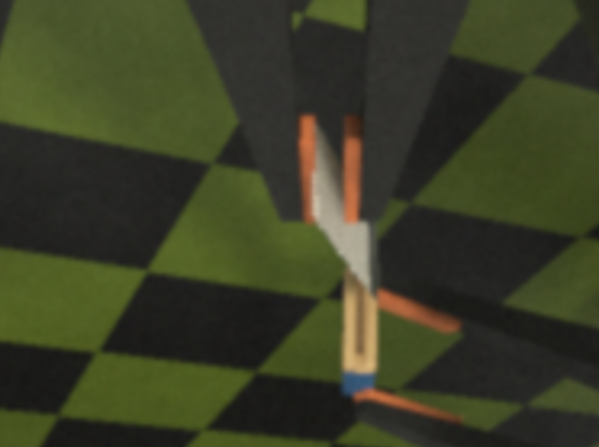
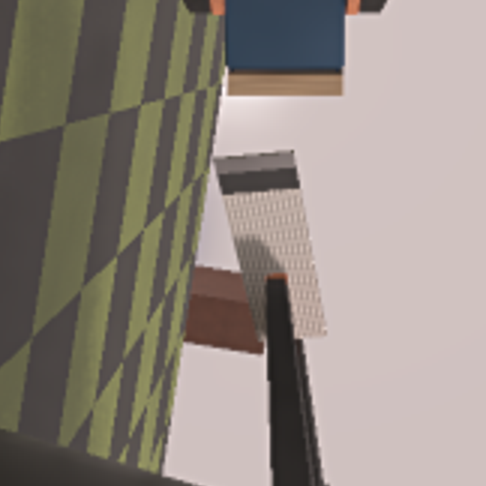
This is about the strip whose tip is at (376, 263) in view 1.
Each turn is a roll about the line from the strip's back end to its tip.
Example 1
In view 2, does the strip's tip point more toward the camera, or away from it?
toward
